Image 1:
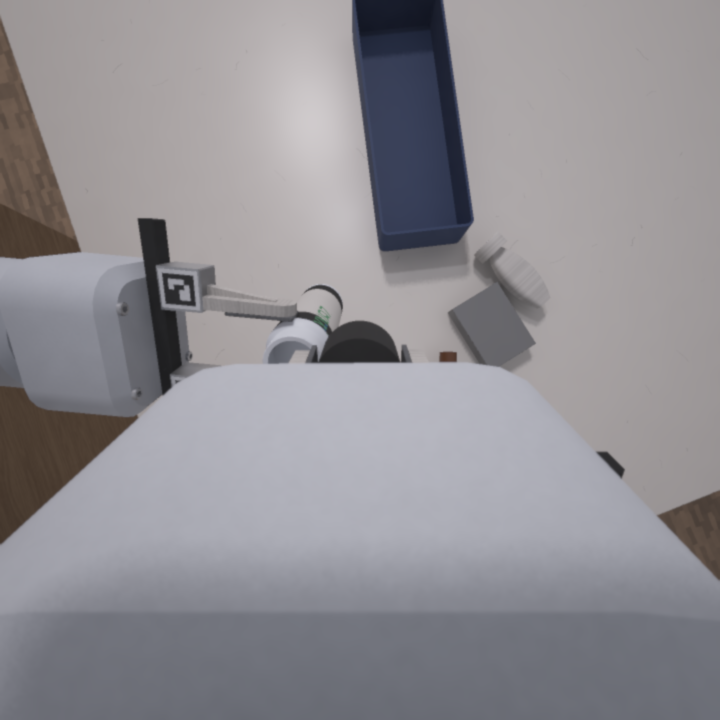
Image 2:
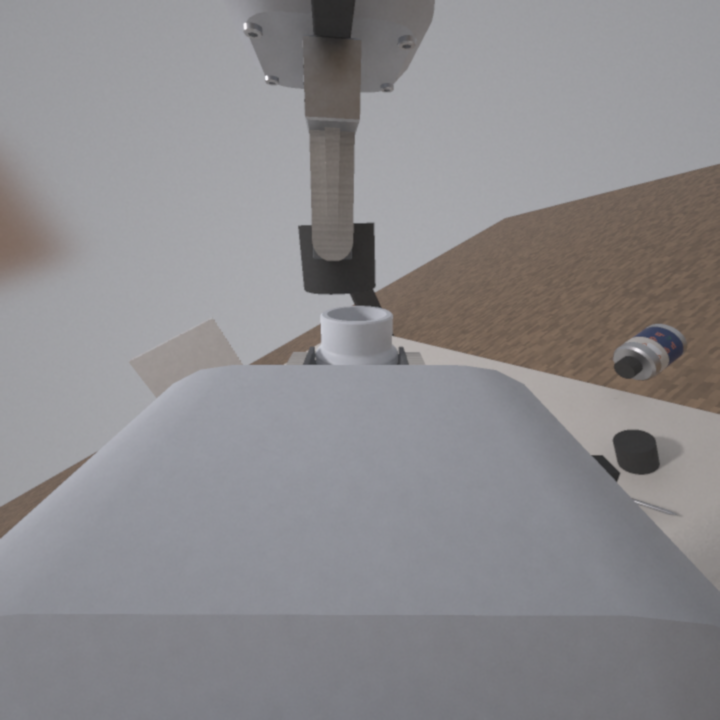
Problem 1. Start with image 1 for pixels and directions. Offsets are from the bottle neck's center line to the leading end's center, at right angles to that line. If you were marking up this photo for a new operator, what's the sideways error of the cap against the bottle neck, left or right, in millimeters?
Right, 23.6 mm
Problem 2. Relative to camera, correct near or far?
Far
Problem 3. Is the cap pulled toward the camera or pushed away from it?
pulled
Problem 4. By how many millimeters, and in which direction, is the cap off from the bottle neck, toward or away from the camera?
11.7 mm toward the camera
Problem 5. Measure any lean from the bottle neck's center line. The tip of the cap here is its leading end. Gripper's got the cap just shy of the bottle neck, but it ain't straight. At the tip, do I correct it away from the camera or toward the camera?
Toward
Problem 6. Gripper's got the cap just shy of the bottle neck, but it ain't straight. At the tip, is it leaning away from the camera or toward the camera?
Away
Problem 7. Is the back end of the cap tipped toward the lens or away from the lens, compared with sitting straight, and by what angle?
Toward the lens, 2°
